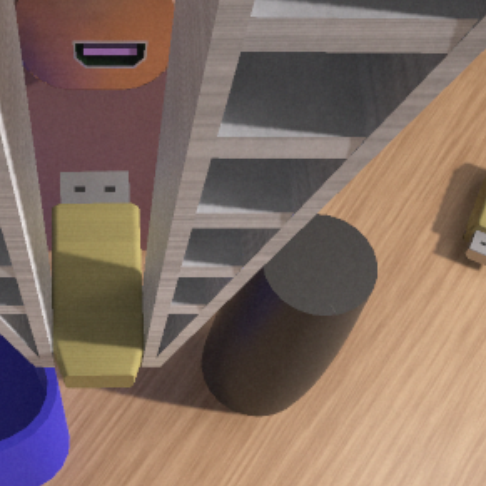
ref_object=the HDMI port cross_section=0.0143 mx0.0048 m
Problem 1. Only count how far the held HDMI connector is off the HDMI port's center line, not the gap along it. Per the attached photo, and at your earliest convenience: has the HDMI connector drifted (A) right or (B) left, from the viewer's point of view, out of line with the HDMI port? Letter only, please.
B

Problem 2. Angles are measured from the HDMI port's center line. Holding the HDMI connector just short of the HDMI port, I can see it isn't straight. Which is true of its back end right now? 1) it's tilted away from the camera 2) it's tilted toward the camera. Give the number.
1

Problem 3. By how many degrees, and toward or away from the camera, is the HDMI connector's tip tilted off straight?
3 degrees, toward the camera.

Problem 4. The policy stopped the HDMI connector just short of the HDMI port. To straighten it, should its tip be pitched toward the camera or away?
Its tip should be pitched away from the camera.

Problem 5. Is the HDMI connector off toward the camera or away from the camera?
away from the camera

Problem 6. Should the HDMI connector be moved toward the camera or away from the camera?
toward the camera
